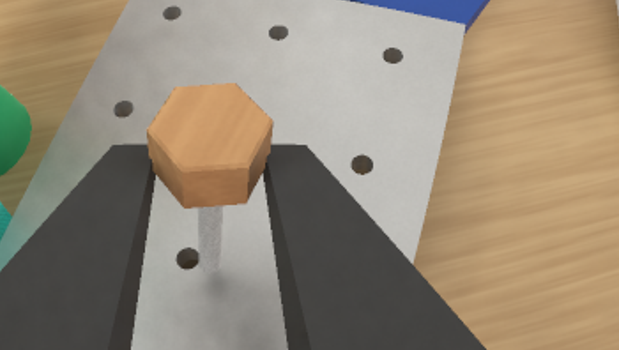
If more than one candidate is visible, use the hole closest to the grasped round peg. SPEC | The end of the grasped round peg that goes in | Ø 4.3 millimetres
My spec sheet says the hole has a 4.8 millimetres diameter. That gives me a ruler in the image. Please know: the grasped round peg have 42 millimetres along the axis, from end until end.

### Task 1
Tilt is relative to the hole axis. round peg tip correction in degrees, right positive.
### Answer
9
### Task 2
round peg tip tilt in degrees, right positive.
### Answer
-9
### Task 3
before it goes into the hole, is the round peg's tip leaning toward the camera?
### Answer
yes
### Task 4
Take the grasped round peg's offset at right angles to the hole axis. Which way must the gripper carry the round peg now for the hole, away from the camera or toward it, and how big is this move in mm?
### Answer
Away from the camera, 5.0 mm.
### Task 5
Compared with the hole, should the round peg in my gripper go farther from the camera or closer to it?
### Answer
It should go farther from the camera.
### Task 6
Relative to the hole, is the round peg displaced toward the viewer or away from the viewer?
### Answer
Toward the viewer
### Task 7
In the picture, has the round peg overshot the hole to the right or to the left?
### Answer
It has overshot to the right.
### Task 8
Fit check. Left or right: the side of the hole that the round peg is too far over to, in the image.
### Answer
Right
